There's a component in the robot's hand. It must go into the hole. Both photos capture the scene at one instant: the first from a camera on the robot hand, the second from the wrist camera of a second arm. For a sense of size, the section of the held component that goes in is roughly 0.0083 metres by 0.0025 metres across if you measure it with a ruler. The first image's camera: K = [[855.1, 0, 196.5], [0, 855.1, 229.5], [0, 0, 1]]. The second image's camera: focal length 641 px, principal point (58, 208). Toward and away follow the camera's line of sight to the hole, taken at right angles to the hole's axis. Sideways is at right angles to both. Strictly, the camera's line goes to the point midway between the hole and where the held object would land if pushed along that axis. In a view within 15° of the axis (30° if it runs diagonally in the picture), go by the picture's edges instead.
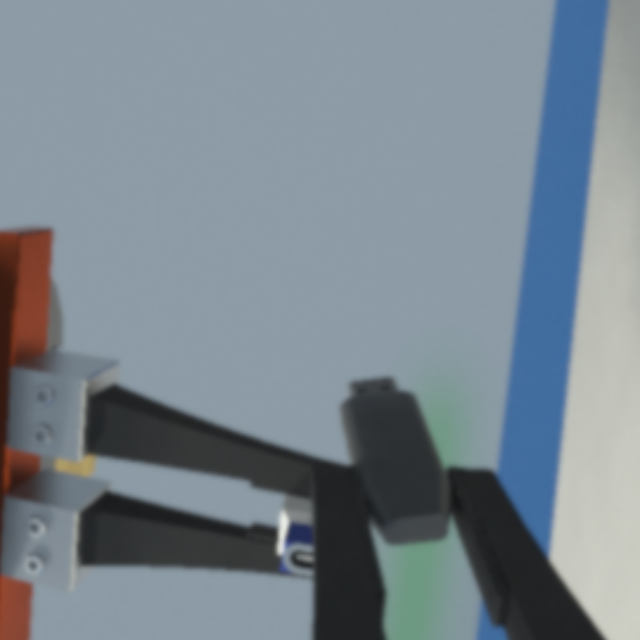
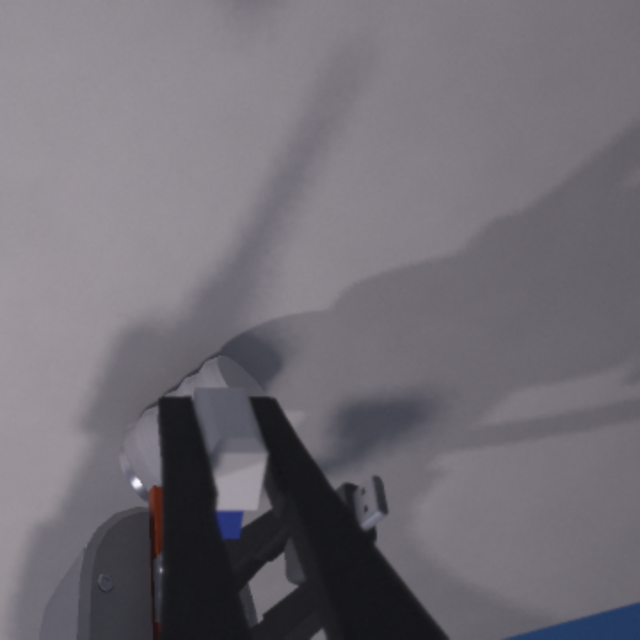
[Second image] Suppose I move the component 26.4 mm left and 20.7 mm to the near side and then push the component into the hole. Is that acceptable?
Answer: No. Swing the component's tail end 20.1° right and 3.2° to the near side, pivoting on its tip. Roll it 11.2° clockwise, as seen from its tail end. Then make that move, and push it straight in.

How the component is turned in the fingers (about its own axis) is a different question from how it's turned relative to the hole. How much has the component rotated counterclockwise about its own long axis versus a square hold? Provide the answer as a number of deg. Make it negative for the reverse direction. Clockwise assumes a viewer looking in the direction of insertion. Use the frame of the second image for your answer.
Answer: +9.0
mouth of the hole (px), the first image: (315, 561)
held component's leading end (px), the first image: (370, 384)
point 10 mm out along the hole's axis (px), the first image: (310, 590)
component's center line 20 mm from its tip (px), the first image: (394, 461)
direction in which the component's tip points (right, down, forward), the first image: [0.02, -0.37, 0.93]
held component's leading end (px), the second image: (380, 494)
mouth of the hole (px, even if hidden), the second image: (215, 510)
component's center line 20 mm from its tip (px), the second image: (326, 539)
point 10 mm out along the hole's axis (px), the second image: (210, 546)
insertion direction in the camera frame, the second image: [-0.02, -0.89, -0.45]
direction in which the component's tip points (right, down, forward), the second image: [0.26, -0.74, -0.61]
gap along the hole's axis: 3.4 mm
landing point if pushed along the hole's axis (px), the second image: (384, 481)
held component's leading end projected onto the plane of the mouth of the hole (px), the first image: (371, 379)

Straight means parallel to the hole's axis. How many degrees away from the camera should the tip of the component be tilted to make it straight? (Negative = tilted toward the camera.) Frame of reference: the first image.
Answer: 16.3°
